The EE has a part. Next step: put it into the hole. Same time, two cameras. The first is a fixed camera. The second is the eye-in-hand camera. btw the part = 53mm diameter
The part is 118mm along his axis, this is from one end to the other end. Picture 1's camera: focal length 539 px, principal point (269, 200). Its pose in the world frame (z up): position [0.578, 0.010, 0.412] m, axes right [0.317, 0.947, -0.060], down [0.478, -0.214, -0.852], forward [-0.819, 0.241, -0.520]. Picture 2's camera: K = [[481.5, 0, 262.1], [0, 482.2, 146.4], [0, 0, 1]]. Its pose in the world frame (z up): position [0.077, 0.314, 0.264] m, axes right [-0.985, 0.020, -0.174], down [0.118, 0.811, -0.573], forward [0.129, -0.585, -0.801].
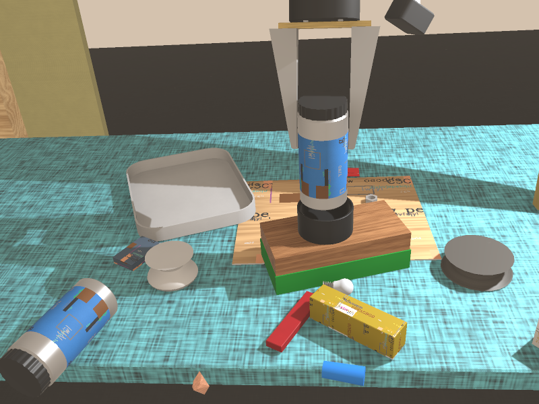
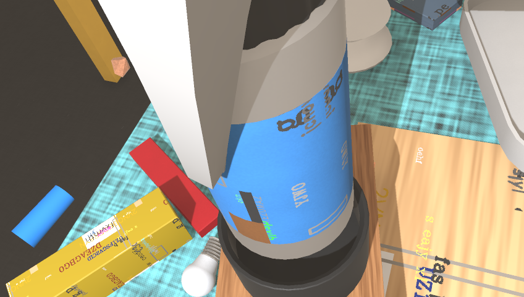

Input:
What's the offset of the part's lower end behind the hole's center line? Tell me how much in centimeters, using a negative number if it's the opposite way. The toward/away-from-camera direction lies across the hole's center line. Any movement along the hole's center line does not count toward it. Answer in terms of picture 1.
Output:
-0.06
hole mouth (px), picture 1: (325, 205)
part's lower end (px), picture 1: (323, 198)
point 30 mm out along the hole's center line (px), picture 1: (324, 182)
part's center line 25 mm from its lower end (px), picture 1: (323, 179)
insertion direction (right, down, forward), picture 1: [0.06, 0.85, 0.52]
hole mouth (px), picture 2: (291, 214)
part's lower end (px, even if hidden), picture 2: (288, 199)
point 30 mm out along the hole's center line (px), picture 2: (281, 177)
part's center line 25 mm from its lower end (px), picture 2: (279, 166)
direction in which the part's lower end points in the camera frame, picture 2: [0.17, 0.57, 0.80]
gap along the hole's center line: 0.96 cm
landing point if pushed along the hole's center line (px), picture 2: (291, 210)
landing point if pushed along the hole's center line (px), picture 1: (323, 205)

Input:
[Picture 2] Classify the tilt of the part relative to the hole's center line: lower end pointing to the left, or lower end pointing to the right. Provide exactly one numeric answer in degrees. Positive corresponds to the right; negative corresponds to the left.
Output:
0

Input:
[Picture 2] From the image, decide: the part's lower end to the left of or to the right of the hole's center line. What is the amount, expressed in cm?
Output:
0.05 cm right
